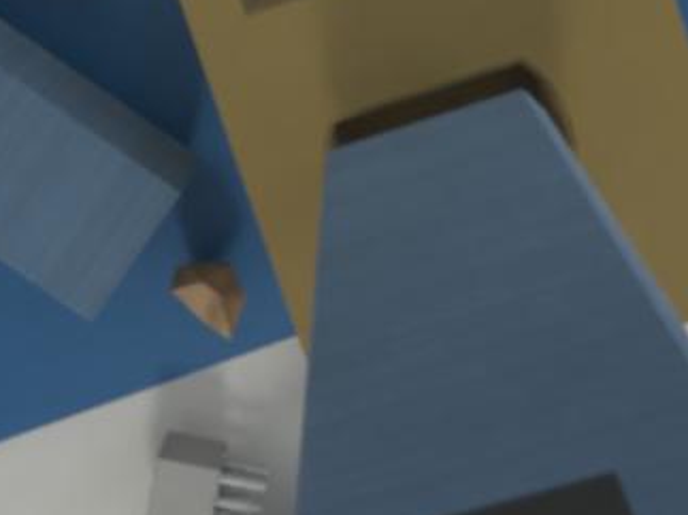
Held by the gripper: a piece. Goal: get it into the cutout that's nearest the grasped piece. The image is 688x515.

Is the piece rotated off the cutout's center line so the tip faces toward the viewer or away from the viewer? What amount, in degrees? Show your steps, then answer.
Tip at (446, 185)
50 mm back along its center line: (486, 345)
If it were straight, that would be at (479, 328)
The difference has a component of 18.7 px away from the viewer
At about 9.46 px/mm, that's 18.7 / 9.46 = 2.0 mm
Its rear end leans asin(2.0 / 50) = 2° that way, so its tip points toward the viewer
So: toward, 2°
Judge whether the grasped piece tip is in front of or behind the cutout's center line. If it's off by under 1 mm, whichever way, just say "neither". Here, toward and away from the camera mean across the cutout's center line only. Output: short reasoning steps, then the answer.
Tip at (446, 185), cutout at (449, 161)
Gap along the axis ≈ 10.4 mm
Pushed straight in, it lands at (441, 165)
Its miss has a component of 2.7 px away from the viewer
Scale that way ≈ 6.25 px/mm
Offset = 2.7 / 6.25 = 0.4 mm
So: neither
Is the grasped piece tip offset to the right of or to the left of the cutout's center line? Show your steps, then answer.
Tip at (446, 185), cutout at (449, 161)
Gap along the axis ≈ 10.4 mm
Pushed straight in, it lands at (441, 165)
Its miss has a component of 8.6 px to the left
Scale that way ≈ 6.37 px/mm
Offset = 8.6 / 6.37 = 1.4 mm
So: left
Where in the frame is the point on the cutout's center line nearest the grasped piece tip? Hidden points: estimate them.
(454, 180)
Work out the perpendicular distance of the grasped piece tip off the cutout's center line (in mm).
1.4 mm
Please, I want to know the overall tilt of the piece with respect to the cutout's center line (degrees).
2°
